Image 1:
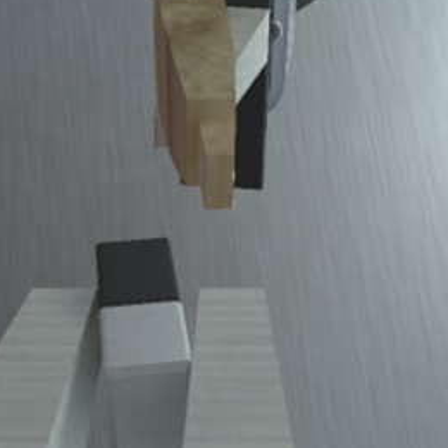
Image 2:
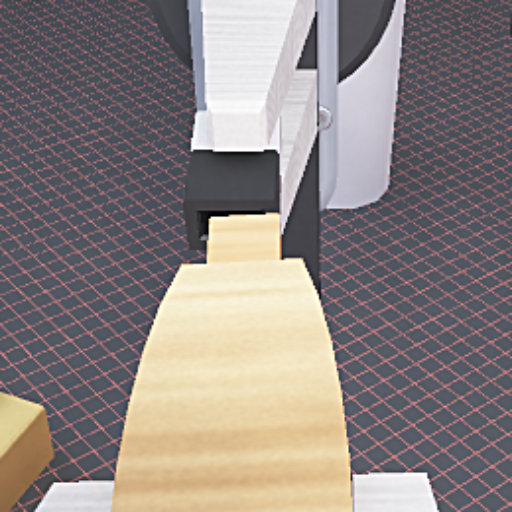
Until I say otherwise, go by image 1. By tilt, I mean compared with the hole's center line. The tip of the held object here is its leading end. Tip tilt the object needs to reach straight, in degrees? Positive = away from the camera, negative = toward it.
-2°

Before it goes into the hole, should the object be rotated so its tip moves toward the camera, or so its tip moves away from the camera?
It should be rotated so its tip moves toward the camera.

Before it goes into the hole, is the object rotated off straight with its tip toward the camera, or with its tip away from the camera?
It's rotated with its tip away from the camera.

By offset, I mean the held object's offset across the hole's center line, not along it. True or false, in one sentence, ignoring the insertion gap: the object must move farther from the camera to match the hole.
True, it must move farther from the camera.

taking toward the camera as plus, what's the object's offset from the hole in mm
+1.9 mm

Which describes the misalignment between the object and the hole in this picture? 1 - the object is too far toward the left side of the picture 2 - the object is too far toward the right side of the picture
2
